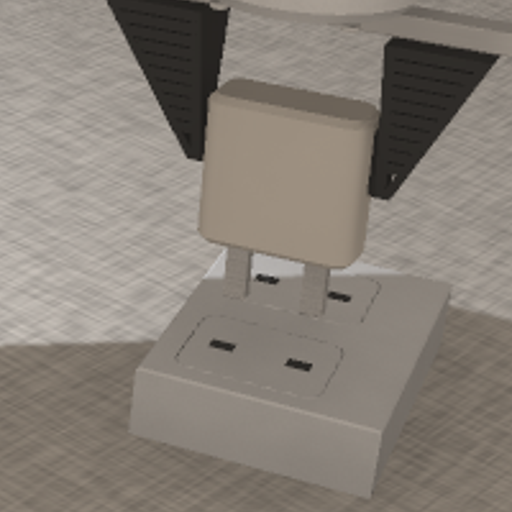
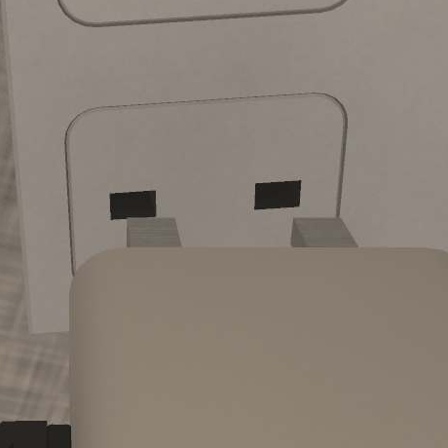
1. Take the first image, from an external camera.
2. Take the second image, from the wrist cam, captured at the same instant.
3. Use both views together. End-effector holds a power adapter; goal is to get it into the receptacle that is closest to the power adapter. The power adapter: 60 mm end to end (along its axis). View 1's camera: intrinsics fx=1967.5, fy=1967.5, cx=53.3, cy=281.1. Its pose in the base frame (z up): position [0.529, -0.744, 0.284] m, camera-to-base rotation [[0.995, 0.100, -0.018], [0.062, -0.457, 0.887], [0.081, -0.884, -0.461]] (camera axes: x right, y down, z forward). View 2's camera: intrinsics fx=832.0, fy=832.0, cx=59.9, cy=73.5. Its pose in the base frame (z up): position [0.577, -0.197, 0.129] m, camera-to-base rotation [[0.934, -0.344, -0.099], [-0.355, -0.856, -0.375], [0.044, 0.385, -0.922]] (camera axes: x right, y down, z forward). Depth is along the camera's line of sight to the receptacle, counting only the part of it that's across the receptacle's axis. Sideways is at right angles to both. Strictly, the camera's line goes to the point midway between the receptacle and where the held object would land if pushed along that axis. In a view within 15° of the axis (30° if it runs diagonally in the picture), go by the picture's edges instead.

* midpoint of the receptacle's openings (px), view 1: (260, 355)
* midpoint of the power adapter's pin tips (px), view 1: (273, 305)
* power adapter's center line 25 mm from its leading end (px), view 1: (282, 221)
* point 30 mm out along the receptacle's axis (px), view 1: (274, 258)
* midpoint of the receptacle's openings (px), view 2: (205, 200)
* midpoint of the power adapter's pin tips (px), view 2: (232, 228)
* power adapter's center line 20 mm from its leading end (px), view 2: (266, 324)
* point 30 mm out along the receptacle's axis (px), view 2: (257, 333)
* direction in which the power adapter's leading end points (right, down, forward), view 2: [0.00, -0.36, 0.93]
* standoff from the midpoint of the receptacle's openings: 14 mm
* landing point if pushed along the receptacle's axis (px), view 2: (210, 176)
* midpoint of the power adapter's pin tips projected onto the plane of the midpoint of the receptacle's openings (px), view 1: (266, 349)
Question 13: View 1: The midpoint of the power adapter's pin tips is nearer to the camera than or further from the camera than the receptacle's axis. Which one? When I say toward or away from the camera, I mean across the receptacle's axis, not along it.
further
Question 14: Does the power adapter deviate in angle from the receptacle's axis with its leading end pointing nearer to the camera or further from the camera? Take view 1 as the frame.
nearer
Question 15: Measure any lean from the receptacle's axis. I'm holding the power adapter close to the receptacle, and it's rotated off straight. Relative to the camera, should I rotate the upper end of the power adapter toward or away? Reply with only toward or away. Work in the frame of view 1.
toward
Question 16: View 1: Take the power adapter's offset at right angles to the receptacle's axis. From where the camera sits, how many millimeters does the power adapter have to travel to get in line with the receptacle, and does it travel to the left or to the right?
1 mm, to the left
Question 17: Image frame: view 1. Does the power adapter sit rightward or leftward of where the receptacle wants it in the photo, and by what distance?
Rightward, 1 mm
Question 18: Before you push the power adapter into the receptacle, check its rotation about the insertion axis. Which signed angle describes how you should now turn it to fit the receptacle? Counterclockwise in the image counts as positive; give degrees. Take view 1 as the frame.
+3°
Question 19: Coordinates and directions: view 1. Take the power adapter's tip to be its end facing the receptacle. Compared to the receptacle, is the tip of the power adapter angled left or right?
Right.
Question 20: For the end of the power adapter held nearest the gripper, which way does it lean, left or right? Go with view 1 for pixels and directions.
left
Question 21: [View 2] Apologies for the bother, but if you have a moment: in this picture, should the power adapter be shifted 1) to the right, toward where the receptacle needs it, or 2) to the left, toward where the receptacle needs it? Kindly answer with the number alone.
2
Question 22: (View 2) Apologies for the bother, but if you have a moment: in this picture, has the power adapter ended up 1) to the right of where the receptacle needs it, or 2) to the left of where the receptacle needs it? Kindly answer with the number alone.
1
